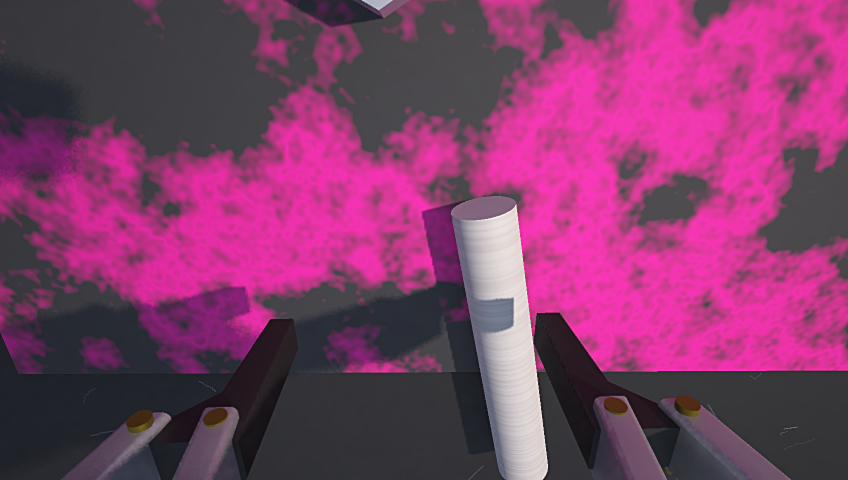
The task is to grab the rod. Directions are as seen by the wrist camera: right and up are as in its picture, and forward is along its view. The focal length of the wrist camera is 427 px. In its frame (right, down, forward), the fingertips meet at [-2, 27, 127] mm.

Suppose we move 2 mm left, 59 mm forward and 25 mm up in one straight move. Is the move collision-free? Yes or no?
No

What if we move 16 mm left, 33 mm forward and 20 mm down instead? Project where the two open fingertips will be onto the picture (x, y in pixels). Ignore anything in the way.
[280, 367] and [469, 362]

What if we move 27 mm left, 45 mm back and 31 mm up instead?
[84, 226] and [456, 219]
